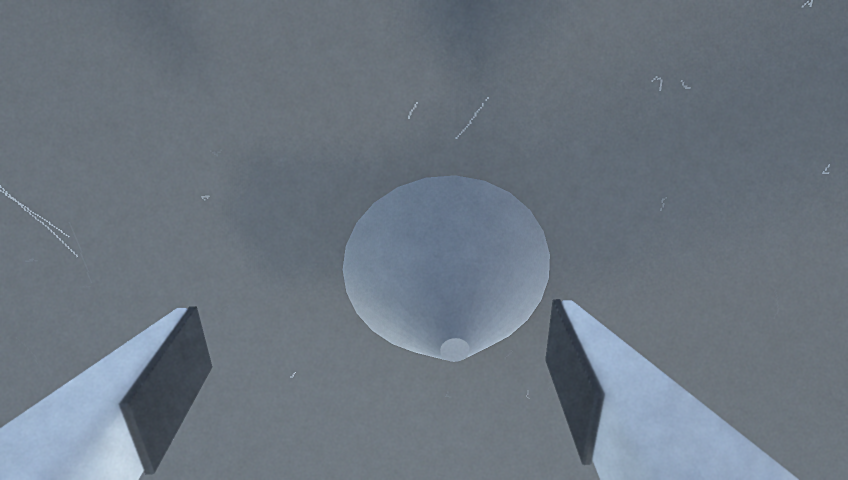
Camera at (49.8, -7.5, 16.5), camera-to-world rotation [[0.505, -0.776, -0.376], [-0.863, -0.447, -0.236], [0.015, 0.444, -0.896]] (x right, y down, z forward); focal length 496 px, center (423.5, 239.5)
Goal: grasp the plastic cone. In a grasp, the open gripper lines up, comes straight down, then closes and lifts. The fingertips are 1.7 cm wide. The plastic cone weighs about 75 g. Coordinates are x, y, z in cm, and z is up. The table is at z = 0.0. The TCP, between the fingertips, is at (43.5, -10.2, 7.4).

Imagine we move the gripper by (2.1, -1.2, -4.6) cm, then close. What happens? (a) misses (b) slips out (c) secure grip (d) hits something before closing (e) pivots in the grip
a

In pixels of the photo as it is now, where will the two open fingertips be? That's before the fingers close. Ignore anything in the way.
(325, 207) and (583, 202)

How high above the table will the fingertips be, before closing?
2.8 cm

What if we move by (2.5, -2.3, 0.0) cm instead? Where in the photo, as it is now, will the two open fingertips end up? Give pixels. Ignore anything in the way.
(346, 297) and (700, 290)

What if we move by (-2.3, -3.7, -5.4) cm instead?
(341, 330) and (557, 325)

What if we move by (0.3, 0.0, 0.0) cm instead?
(210, 326) and (556, 319)

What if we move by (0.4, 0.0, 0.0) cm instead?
(212, 323) and (559, 316)

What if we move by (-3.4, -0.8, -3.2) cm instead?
(233, 360) and (480, 355)

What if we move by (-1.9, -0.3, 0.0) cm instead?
(190, 397) and (510, 391)

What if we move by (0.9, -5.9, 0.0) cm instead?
(449, 407) and (761, 401)
